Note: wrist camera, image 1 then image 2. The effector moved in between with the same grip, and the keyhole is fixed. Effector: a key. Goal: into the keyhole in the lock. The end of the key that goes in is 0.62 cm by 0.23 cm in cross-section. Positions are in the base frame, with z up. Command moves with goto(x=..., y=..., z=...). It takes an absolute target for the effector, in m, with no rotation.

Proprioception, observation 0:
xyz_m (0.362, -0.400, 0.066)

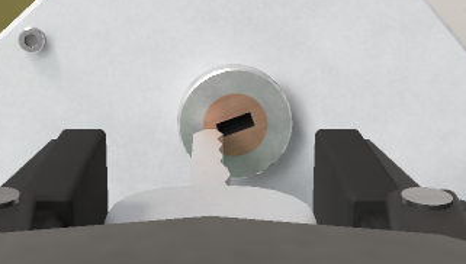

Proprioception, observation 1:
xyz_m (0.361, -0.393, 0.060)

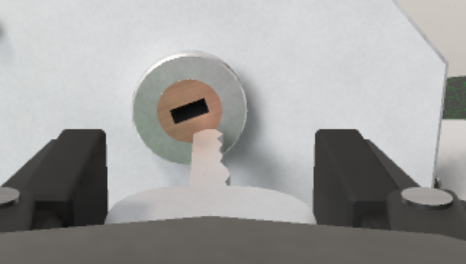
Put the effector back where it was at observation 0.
goto(x=0.362, y=-0.400, z=0.066)
